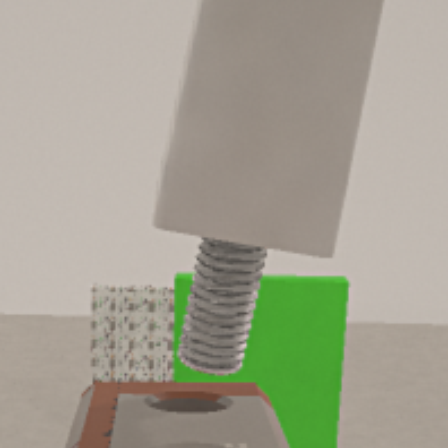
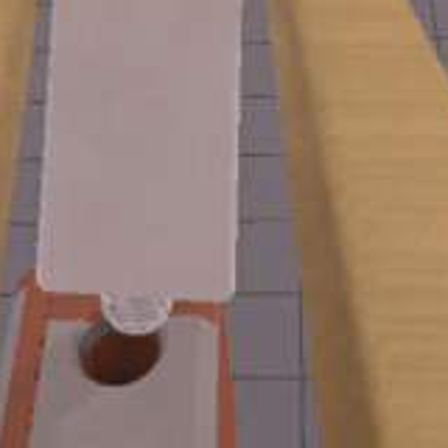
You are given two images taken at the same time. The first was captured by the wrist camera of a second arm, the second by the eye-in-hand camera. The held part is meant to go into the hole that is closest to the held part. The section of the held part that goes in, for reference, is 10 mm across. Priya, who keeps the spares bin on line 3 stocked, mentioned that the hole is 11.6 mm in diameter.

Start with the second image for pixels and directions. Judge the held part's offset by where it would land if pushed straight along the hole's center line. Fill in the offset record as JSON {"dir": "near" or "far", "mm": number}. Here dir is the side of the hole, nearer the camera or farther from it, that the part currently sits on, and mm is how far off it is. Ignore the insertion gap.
{"dir": "far", "mm": 1}
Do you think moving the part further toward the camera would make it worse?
No
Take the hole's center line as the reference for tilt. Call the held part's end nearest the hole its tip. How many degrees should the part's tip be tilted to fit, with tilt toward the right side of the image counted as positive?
6°
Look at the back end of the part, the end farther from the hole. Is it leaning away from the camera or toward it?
Toward it
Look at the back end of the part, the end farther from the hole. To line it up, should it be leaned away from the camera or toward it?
Away
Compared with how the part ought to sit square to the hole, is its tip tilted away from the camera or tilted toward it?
Away from the camera
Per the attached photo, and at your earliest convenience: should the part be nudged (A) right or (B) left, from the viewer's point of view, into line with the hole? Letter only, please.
B
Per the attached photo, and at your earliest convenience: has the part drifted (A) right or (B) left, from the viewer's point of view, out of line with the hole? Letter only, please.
A
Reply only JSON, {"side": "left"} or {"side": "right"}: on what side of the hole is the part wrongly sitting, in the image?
{"side": "right"}
